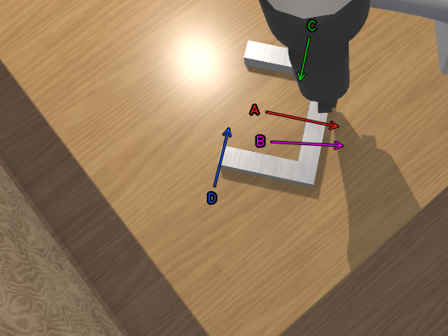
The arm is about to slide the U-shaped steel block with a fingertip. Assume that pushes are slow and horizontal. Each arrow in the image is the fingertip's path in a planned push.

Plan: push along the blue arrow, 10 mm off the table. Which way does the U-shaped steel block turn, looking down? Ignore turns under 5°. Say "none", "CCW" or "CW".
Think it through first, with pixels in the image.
The push goes from [214, 186] to [228, 128].
In the image, it goes mostly up.
The center of mass is at [291, 115].
The push's line passes left of the center of mass.
Pushing up, left of the center of mass, turns it clockwise.
Answer: CW
